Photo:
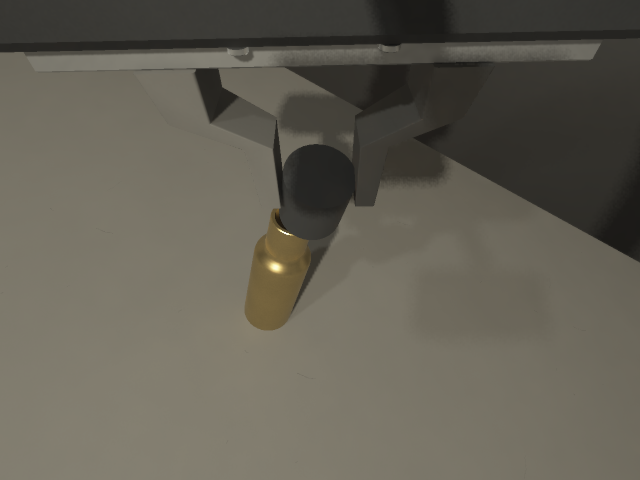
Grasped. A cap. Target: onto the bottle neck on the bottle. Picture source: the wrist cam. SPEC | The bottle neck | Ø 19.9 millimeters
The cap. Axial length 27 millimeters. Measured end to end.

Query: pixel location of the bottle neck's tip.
(293, 218)
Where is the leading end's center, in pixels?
(310, 211)
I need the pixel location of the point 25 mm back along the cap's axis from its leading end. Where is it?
(319, 178)
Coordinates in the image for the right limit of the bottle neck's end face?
(314, 224)
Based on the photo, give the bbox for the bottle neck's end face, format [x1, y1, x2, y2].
[270, 201, 314, 235]
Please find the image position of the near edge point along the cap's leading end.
(302, 239)
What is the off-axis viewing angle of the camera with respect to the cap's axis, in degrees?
28.1°
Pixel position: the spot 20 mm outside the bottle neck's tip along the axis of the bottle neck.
(302, 185)
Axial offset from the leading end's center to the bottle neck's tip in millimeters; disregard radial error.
14.4 mm
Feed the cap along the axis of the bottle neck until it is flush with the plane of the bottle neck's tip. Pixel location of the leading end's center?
(302, 234)
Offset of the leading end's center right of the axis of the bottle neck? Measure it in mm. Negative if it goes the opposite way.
6.2
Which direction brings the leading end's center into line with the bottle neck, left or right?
left
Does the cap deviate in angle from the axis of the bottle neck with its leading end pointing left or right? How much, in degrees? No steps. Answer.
right, 1.7°
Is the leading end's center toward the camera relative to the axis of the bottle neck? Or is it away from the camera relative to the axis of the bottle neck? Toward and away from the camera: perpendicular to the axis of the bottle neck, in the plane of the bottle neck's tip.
toward
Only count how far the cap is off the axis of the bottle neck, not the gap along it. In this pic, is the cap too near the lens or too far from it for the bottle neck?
Too near
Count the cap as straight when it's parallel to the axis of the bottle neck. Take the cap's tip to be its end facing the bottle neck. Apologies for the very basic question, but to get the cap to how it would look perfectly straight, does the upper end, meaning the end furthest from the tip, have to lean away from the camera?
Yes
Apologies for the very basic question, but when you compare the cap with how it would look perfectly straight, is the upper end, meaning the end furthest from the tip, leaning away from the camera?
No
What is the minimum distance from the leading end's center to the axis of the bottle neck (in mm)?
9.7 mm
